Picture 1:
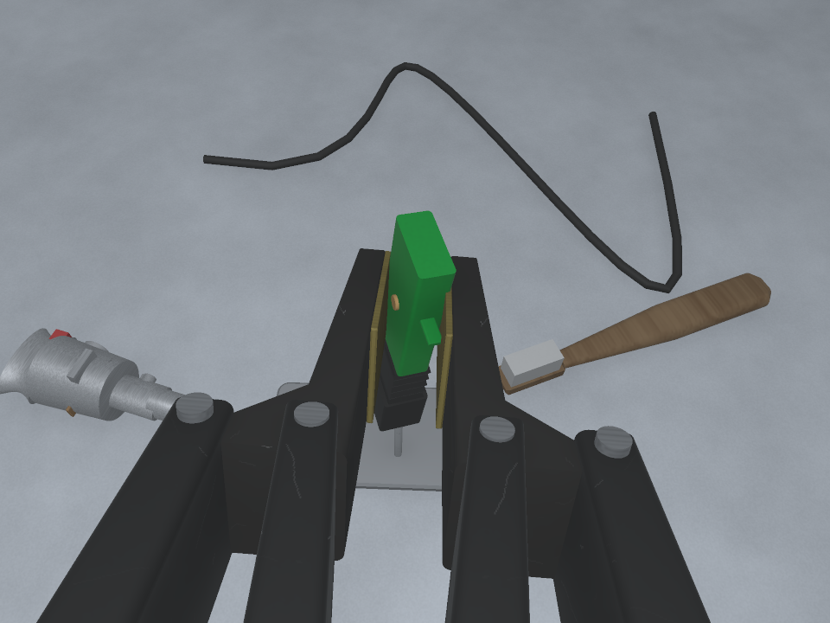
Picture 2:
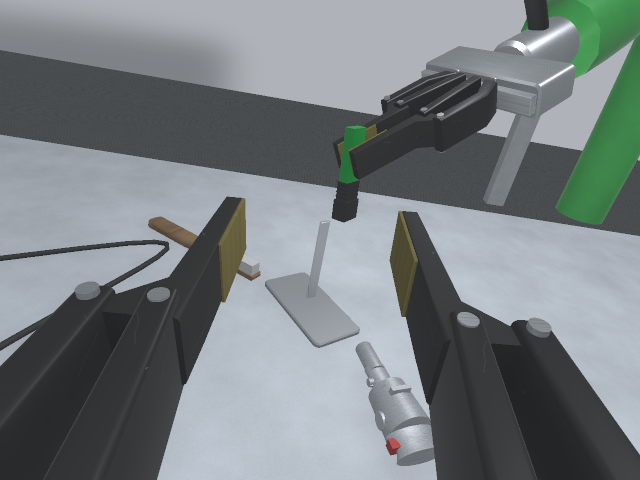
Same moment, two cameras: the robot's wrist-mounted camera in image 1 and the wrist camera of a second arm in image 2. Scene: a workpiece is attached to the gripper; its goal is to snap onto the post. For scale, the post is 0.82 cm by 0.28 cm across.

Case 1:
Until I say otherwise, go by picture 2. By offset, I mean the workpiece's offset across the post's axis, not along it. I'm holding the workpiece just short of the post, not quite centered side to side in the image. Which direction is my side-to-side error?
Rightward.
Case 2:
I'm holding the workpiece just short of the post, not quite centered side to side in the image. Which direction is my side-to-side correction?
Leftward.
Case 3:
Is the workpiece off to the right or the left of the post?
It's off to the right.
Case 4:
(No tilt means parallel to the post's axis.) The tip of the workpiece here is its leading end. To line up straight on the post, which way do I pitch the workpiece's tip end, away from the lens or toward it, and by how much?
Away from the lens, 4.2°
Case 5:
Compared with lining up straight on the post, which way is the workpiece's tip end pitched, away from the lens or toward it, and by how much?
Toward the lens, 4.2°
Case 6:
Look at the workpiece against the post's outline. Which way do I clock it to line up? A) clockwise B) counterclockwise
A
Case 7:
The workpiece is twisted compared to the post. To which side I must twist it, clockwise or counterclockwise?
Clockwise
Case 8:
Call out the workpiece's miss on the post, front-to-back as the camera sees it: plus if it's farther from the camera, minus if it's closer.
+8.7 mm
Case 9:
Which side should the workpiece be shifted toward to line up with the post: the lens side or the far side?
the lens side
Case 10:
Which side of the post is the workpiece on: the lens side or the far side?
the far side
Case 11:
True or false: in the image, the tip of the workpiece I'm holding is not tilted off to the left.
True
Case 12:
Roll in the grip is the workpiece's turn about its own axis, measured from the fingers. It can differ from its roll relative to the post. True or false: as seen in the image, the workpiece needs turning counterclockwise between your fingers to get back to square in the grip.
False
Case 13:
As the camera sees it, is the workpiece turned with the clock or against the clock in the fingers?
against
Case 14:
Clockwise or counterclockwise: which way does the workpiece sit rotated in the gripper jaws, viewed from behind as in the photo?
Counterclockwise
